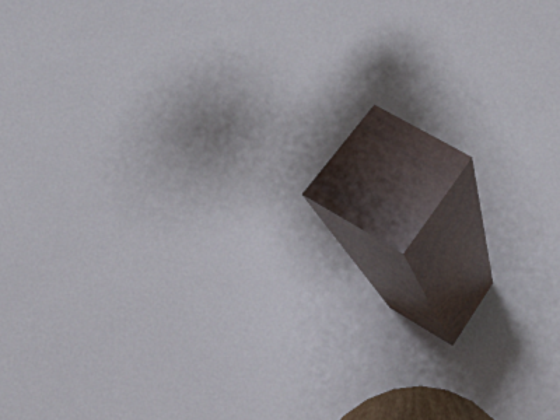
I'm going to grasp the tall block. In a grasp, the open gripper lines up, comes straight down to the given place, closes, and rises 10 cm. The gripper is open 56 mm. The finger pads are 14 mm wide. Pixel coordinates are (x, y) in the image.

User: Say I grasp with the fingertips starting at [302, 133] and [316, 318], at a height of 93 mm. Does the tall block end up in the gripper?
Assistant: No.
